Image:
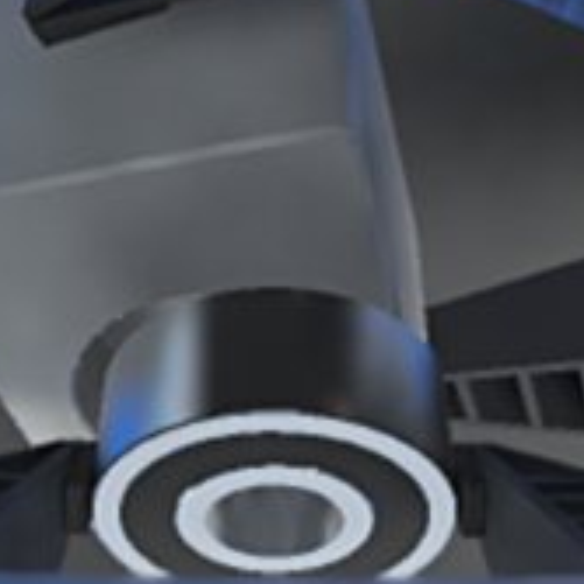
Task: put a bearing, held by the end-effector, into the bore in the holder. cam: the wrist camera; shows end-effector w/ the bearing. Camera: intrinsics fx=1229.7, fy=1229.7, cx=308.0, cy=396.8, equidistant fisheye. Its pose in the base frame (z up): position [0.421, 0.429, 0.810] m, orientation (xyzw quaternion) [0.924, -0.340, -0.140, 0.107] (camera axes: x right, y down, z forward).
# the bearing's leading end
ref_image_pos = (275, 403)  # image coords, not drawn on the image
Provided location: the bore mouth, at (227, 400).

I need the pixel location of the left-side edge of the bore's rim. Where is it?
(75, 396)

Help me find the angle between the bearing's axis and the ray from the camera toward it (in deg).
52.5

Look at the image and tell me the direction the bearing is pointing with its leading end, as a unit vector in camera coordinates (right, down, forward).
[-0.01, -0.79, 0.61]

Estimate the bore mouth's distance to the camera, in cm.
14.3 cm

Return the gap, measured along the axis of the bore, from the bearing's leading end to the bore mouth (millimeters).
10.0

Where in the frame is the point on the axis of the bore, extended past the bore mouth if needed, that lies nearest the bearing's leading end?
(225, 470)

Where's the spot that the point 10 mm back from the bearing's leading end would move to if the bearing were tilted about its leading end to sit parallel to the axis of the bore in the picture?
(274, 484)

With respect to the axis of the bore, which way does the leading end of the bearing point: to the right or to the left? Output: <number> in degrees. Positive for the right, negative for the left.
0.0

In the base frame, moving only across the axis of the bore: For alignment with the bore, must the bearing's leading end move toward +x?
No

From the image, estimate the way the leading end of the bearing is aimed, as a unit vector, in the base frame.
[0.26, 0.53, -0.80]

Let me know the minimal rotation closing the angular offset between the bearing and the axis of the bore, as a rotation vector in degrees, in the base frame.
[0, 0, 0]

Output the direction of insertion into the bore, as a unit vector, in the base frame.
[0.26, 0.53, -0.80]

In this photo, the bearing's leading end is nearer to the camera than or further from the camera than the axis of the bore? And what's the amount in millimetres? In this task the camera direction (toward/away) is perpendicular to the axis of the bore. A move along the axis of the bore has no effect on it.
12.5 mm nearer

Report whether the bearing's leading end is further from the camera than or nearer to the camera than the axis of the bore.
Nearer
